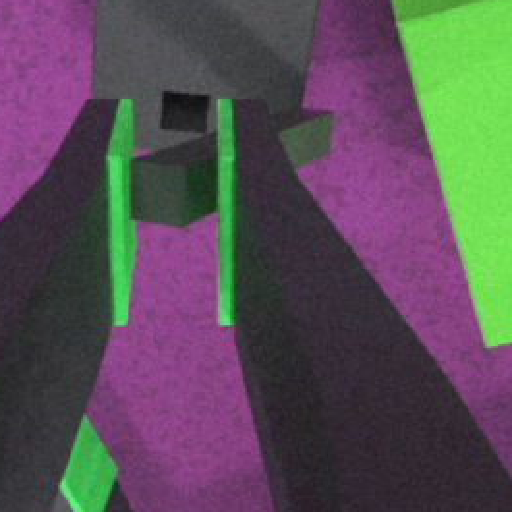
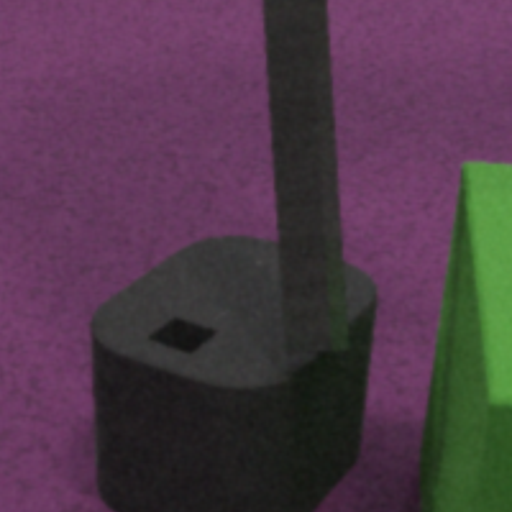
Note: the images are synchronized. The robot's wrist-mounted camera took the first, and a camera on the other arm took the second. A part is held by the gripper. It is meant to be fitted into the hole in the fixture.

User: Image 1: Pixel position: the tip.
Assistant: (312, 129)
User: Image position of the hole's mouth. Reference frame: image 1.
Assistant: (184, 112)
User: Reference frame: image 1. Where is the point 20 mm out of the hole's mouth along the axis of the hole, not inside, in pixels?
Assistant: (178, 178)
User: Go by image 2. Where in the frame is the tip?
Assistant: (317, 352)
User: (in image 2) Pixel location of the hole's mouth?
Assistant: (182, 334)
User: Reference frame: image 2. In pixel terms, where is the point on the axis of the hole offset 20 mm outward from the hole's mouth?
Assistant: (184, 217)
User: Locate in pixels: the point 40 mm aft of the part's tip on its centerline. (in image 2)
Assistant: (300, 77)
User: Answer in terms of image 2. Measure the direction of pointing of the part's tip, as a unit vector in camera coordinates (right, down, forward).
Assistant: [0.07, 1.00, 0.05]
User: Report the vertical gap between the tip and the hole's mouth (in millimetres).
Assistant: 4 mm
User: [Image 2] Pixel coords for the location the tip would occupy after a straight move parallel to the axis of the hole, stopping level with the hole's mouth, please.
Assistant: (315, 372)
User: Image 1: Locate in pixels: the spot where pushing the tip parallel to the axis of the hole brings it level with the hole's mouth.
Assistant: (311, 118)
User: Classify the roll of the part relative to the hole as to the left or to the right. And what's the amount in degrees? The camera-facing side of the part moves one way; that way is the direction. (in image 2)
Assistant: Right, 6°
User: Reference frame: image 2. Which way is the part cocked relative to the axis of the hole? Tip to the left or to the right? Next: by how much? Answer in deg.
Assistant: Right, 7°
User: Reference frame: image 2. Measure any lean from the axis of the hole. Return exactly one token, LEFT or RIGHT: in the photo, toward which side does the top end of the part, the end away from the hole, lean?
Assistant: LEFT
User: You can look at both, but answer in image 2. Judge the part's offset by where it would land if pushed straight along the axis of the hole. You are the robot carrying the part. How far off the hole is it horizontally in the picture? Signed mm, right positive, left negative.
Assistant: +20 mm
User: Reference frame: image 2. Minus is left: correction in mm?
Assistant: -20 mm
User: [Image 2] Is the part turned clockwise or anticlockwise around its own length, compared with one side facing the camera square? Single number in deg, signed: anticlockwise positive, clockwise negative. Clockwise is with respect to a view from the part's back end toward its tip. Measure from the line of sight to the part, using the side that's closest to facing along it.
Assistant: -22
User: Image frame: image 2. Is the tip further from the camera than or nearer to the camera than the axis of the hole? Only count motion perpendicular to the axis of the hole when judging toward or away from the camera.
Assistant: Nearer
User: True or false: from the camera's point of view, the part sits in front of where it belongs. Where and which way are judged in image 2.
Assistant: True
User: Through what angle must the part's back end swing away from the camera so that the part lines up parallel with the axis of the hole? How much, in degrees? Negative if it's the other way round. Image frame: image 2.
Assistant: -31
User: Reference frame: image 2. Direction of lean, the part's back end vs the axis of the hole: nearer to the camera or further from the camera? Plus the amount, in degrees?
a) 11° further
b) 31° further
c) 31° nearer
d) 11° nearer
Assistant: b
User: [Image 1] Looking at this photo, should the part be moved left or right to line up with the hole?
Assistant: It should be moved left.
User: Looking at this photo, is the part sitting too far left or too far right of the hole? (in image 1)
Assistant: It's sitting too far right.
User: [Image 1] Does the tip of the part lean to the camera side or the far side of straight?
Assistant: It leans to the far side, by 27°.
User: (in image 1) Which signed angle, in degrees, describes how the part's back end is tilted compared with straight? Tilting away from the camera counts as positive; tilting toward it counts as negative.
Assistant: -27°
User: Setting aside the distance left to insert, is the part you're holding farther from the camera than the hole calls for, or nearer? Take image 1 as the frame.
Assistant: Farther
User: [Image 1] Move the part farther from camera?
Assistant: No
